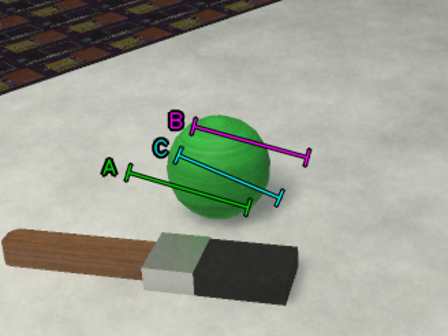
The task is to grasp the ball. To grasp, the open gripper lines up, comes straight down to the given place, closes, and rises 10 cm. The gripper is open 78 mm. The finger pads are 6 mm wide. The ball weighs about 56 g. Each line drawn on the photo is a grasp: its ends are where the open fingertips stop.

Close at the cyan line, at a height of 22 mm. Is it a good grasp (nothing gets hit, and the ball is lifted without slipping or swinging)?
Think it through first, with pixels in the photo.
Open fingertips: (178, 155) and (279, 197)
Way in: clear.
The fingers overlap it by 35 mm from their tips.
Width at the pads: 56 mm
Once gripped, the pads press on it head-on.
Weight: about 56 g
Center of mass: (218, 167), 4 mm horizontally from the middle of where it's gripped
The pads can hold that.
Answer: Yes
